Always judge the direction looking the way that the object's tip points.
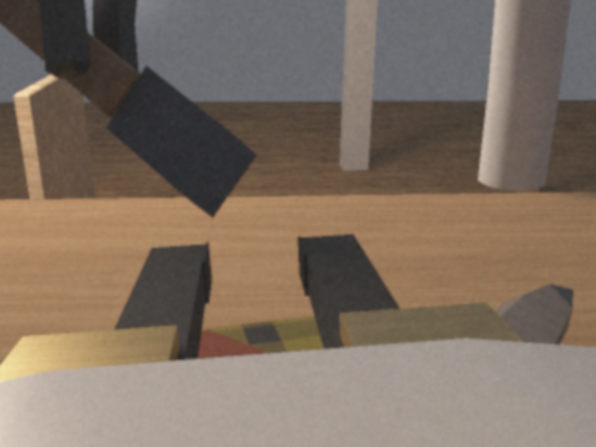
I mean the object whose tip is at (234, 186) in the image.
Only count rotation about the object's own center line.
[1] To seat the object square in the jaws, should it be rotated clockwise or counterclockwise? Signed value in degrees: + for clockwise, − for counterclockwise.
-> 13
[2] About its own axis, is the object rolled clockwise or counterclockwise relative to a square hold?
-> Counterclockwise
